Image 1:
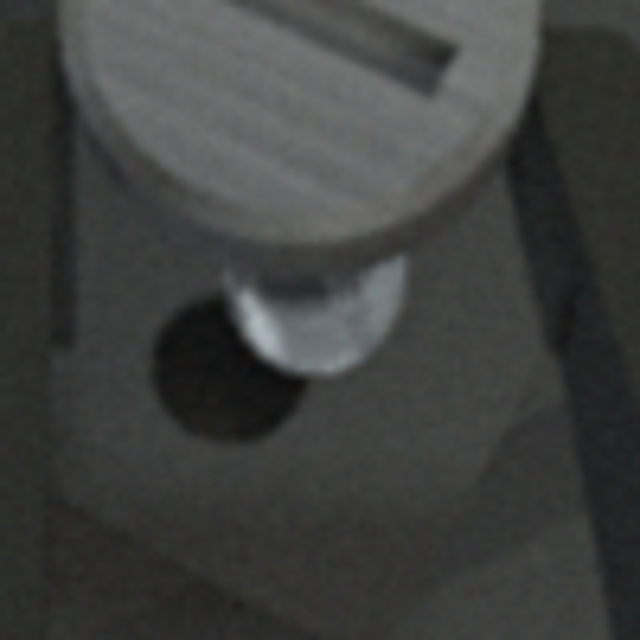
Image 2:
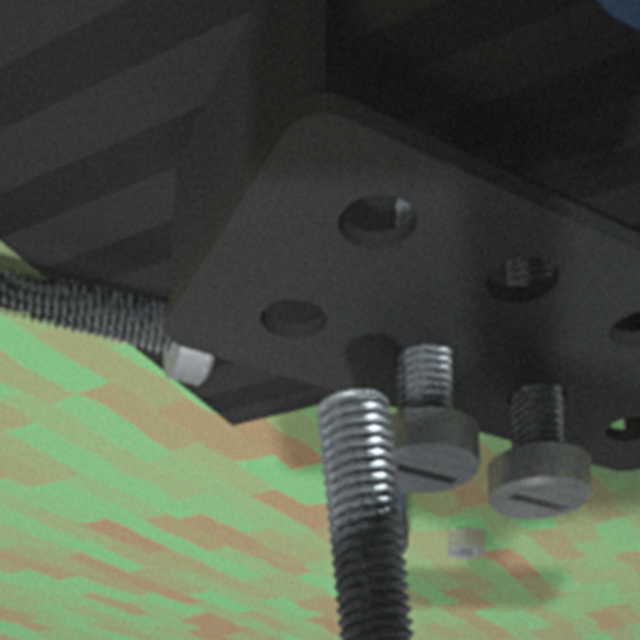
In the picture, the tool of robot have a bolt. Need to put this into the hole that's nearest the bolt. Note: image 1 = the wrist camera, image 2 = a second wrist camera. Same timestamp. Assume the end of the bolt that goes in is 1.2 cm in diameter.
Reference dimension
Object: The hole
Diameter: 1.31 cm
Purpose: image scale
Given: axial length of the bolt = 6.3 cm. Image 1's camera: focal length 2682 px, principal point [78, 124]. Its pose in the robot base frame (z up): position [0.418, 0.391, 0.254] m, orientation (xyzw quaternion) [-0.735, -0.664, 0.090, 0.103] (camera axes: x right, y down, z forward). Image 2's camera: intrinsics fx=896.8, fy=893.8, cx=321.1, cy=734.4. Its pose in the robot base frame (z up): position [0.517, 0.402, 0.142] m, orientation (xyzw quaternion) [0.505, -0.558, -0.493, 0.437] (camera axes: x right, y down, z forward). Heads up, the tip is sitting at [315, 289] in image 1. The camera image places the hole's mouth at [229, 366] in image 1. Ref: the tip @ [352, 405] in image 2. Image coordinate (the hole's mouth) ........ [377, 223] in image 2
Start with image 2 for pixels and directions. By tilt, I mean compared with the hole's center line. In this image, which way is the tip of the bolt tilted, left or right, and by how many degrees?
Left, 6 degrees

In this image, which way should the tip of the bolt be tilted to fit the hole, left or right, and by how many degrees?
Right, 6 degrees

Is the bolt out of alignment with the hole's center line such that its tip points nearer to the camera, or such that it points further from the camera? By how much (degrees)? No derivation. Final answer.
nearer, 1°

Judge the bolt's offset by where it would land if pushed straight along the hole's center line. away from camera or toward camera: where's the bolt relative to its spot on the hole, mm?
toward camera, 0.9 mm

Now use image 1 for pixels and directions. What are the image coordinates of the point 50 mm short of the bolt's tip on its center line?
[302, 81]

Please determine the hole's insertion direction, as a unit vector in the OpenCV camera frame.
[0.00, 0.27, 0.96]

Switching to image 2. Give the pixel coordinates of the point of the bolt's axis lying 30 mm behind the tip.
[371, 584]

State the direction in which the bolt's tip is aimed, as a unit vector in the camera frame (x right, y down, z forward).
[-0.09, -0.99, 0.13]

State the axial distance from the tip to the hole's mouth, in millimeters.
32.7 mm

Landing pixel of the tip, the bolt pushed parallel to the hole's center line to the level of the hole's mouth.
[353, 220]

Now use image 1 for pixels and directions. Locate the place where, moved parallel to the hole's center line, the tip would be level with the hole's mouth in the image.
[279, 375]

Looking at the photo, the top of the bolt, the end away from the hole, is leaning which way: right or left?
left

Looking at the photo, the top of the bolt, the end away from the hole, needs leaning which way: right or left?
right
